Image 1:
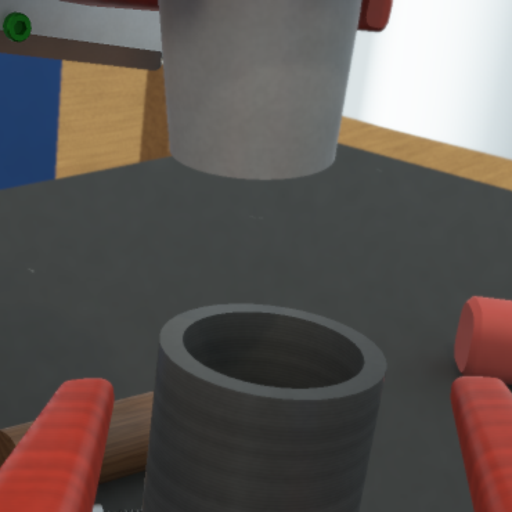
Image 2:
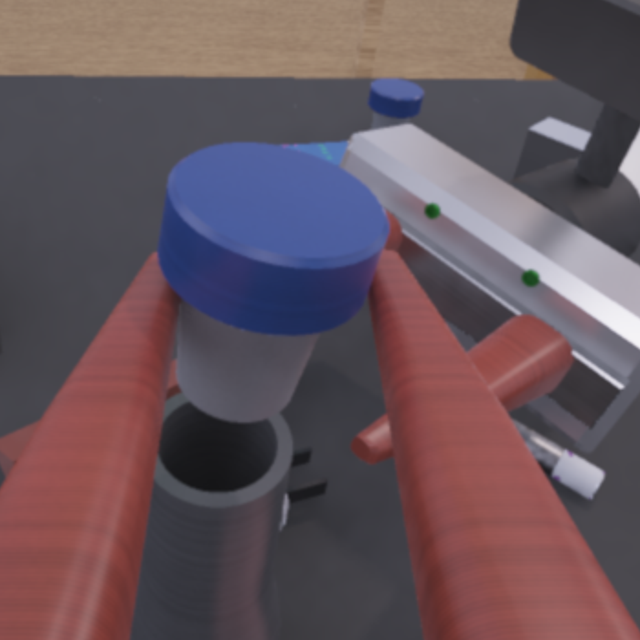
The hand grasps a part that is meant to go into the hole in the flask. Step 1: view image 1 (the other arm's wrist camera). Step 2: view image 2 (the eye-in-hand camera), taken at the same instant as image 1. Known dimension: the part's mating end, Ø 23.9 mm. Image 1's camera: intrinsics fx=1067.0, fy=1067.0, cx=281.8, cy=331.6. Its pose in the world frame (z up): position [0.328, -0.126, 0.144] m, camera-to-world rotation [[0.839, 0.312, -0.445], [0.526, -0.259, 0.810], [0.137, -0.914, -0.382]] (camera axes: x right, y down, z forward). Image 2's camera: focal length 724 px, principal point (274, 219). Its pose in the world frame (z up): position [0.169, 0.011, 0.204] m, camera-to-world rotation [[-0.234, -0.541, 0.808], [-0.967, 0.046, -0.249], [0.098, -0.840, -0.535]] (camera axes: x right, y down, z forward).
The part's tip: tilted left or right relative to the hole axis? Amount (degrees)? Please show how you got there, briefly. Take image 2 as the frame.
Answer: Tip at (235, 375)
30 mm back along its center line: (271, 235)
If it were straight, that would be at (248, 233)
The difference has a component of 22.3 px right
At about 6.54 px/mm, that's 22.3 / 6.54 = 3.4 mm
Its top leans asin(3.4 / 30) = 7° that way, so its tip points left
Answer: Left, 7°

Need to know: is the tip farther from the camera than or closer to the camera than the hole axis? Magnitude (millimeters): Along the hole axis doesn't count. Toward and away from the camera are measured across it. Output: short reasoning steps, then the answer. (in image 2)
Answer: Image 2: tip at (235, 375), hole at (217, 441)
Image 1: tip at (252, 151), hole at (273, 347)
Let g be the gap along the axis, d the offset away from image 2's camera, and s the offset to the right in image 2
s ≈ 2.2 mm
In image 2 it looks 11.1 mm out along the axis: 0.65 g + 0.76 d - 0.01 s = 11.1
In image 1 it looks 24.0 mm out along the axis: 0.92 g - 0.27 d - 0.29 s = 24.0
Solving: g = 24.8 mm, d = -6.6 mm
Answer: Closer, 6.6 mm

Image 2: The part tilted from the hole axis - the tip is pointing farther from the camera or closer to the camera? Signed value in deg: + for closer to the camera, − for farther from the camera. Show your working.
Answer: If it were straight, the part would be seen about 45° from end-on
It's seen about 46° from end-on
Its top leans 46 - 45 = 1° farther from the camera, so its tip points closer to the camera
Answer: 1

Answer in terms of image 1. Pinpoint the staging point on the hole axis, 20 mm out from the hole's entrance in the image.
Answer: (295, 202)

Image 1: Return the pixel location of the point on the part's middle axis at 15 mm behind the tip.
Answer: (258, 30)

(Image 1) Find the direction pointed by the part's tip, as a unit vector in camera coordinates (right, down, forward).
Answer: [-0.06, 0.89, 0.46]

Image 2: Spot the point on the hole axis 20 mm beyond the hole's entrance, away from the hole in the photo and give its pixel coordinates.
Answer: (223, 368)

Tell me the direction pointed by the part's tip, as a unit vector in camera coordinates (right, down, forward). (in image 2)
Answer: [-0.21, 0.83, 0.52]

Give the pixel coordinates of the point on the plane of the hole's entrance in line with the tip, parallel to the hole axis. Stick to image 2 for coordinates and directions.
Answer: (226, 469)

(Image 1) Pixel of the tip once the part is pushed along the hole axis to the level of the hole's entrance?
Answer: (229, 332)
